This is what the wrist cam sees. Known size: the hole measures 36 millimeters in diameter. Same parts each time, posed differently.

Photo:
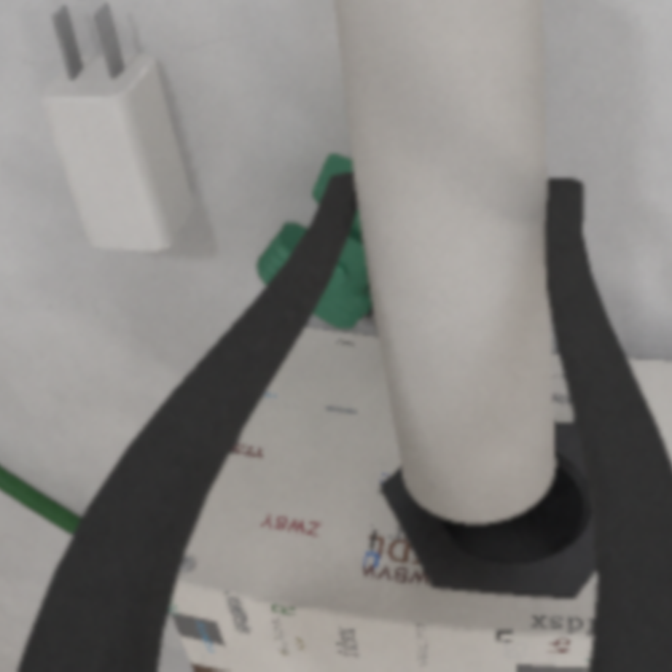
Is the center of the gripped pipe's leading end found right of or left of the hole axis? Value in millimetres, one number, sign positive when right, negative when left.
-8.2

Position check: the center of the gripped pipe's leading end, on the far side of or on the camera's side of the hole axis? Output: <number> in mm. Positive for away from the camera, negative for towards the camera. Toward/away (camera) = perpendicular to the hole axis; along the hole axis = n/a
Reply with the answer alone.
-0.1

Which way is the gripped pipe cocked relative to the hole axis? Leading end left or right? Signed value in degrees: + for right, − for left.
5.2

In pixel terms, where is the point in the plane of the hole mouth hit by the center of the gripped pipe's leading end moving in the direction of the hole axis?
(477, 496)

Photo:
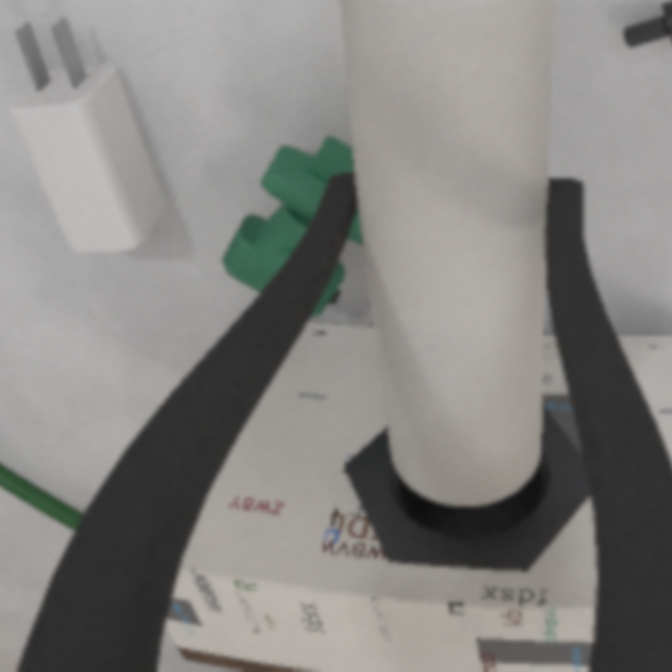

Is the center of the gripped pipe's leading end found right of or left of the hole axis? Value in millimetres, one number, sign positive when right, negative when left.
0.0

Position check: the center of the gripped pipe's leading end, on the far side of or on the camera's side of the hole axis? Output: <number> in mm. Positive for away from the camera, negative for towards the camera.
0.0

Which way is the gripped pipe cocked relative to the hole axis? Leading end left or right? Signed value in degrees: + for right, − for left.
-1.7

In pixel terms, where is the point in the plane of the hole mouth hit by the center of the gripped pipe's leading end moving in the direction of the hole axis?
(469, 474)

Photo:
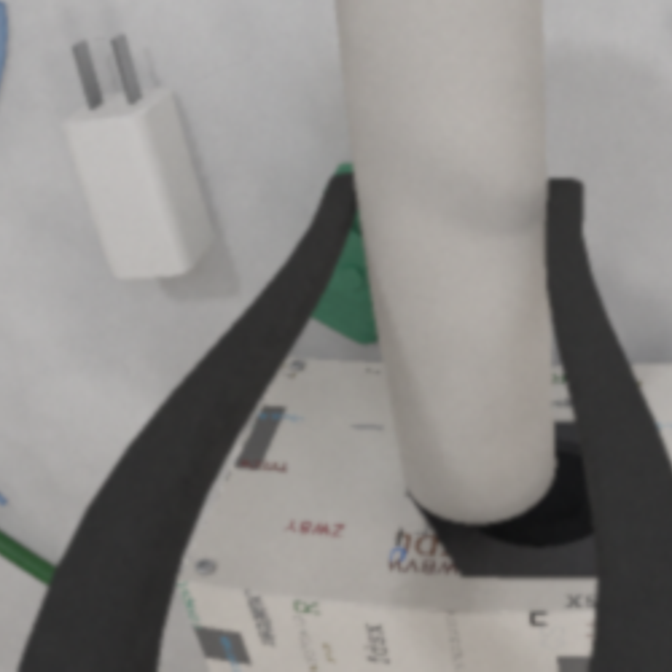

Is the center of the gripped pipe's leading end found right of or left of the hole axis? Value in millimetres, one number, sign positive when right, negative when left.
-14.1

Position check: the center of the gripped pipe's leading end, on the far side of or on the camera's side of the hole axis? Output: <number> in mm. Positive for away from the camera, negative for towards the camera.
3.9

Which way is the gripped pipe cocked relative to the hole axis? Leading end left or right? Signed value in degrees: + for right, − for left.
0.0

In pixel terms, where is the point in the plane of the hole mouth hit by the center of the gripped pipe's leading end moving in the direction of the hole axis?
(480, 483)

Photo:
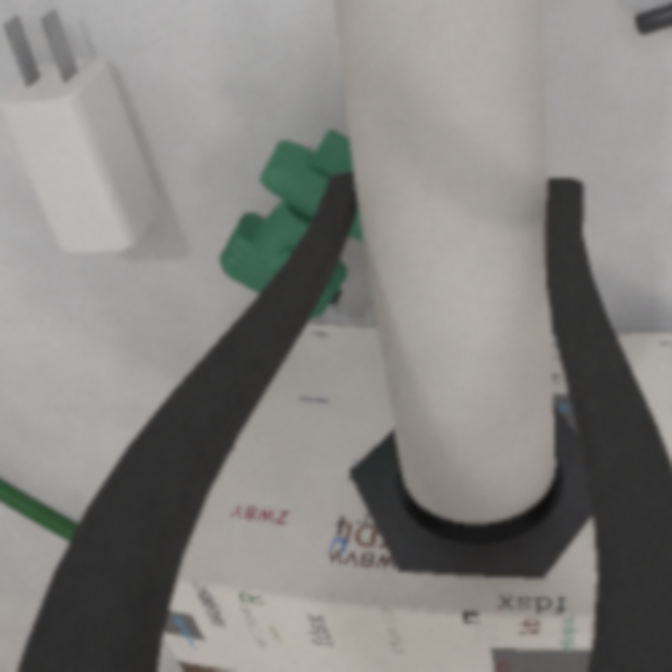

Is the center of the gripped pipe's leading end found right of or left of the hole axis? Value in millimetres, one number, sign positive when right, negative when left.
0.0

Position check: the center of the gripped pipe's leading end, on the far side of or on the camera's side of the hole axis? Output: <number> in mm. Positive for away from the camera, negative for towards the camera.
0.0

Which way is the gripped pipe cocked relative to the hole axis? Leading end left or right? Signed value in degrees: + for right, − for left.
0.0

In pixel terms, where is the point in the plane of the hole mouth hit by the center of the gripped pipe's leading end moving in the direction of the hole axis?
(479, 478)

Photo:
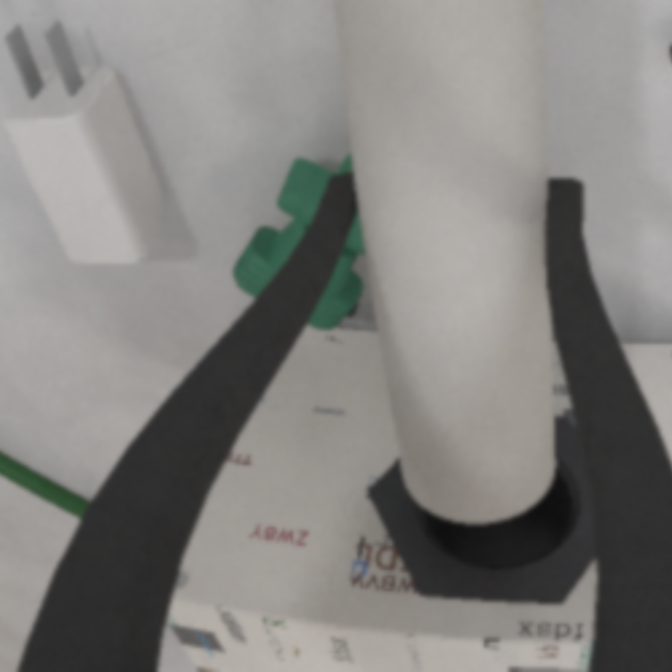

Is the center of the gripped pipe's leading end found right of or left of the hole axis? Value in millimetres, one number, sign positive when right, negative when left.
-4.1

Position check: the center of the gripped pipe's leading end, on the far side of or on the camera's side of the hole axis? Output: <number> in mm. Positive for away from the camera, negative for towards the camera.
3.1

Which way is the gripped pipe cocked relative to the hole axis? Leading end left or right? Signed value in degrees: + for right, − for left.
1.3

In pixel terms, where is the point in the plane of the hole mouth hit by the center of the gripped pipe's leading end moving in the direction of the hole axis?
(480, 490)

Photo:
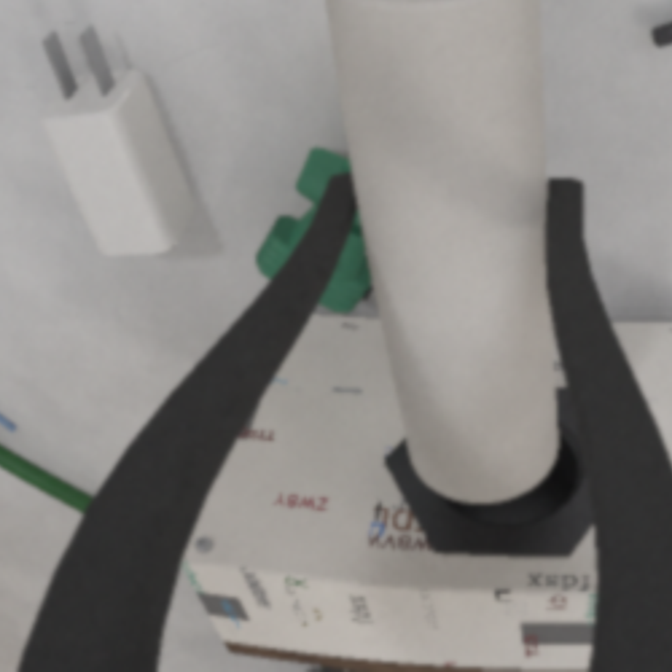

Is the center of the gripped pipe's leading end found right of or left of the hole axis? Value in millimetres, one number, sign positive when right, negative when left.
-5.3

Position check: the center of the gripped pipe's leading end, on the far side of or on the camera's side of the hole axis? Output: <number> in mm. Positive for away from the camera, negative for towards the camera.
-5.1

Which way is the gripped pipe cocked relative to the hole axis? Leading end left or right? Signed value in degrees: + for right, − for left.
0.7

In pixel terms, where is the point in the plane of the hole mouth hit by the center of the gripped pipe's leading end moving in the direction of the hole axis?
(487, 481)

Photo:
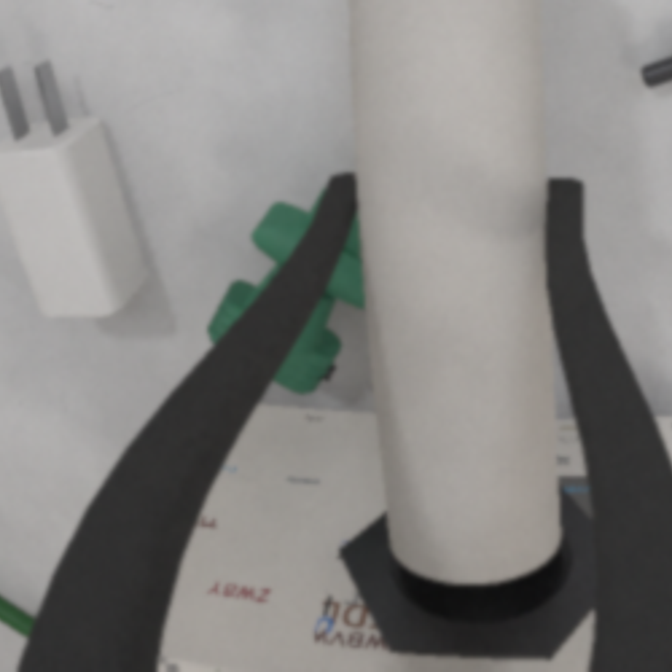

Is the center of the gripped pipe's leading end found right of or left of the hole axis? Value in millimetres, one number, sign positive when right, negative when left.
-0.6

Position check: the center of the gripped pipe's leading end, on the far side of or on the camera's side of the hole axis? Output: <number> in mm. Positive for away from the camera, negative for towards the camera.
-2.6

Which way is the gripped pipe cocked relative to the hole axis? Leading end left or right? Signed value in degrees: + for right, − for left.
-0.9

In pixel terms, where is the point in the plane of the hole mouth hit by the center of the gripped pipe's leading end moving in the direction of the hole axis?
(478, 567)

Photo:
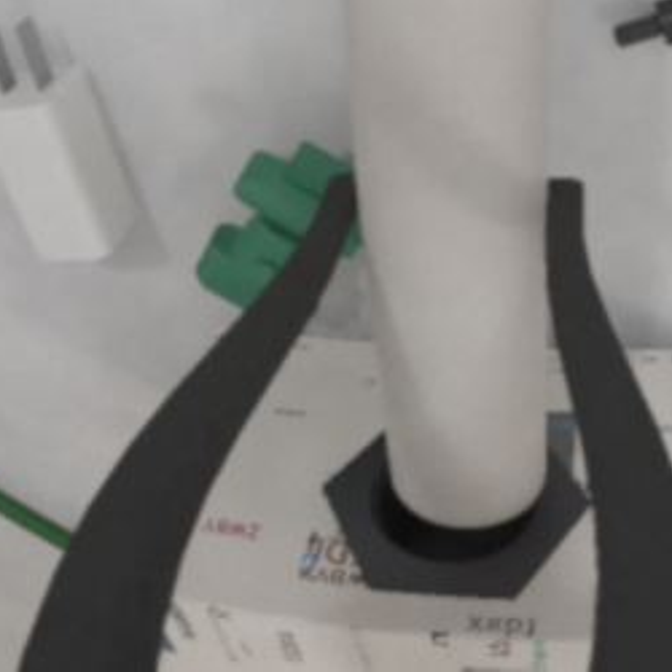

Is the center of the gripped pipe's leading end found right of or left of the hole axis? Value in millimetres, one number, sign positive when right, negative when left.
4.2

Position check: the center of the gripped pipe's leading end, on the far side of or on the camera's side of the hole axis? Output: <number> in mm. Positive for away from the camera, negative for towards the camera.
3.2

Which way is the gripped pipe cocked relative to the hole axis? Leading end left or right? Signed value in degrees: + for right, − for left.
-1.8

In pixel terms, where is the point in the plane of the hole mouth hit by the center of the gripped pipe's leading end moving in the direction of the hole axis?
(470, 484)
